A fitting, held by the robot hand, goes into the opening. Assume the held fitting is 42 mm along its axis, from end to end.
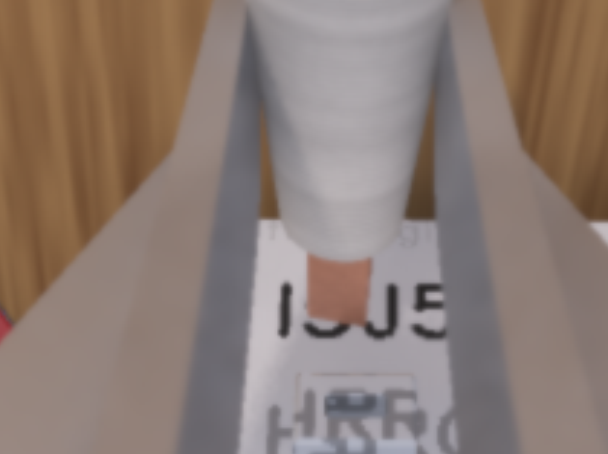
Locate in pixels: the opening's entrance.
(355, 405)

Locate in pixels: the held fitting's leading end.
(338, 313)

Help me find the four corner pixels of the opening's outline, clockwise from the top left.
(324, 394), (386, 395), (387, 417), (324, 416)

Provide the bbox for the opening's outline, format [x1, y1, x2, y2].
[324, 394, 387, 417]

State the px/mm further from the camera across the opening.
10.8

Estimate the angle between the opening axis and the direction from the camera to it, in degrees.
36

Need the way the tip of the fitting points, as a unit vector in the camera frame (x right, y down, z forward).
[-0.01, 0.64, 0.77]

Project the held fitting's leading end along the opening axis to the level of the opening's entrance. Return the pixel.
(338, 383)

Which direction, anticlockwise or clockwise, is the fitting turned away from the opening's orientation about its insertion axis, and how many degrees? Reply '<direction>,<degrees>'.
clockwise,10

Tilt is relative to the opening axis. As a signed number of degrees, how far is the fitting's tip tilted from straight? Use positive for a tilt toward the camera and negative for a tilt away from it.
-9°

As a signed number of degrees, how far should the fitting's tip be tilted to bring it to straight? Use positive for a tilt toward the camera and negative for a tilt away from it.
+9°

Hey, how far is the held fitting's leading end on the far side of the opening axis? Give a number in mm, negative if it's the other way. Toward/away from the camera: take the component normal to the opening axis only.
2.1

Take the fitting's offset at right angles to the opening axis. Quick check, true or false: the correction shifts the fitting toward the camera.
True

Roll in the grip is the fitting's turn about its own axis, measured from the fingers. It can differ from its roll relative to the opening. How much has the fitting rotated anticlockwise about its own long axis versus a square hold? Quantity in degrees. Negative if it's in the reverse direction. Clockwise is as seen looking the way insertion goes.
-11

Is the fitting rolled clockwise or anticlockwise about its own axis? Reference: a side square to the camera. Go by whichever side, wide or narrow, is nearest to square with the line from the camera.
Clockwise
